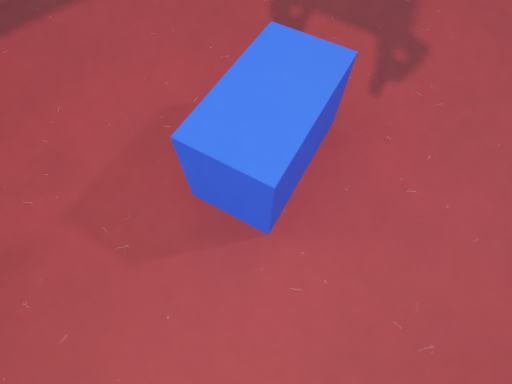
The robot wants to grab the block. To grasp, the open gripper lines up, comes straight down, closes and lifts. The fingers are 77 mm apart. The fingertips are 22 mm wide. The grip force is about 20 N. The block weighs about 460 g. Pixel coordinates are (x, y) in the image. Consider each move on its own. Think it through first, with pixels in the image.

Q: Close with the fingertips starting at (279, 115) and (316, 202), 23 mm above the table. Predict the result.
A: Way in: a finger hits the block at (268, 68).
Answer: A finger hits the block on the way in.

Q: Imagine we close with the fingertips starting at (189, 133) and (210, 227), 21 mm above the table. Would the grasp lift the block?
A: Way in: clear.
The fingers overlap it by 47 mm from their tips.
They meet a corner or a slope.
That's too steep for friction to hold.
Answer: No.
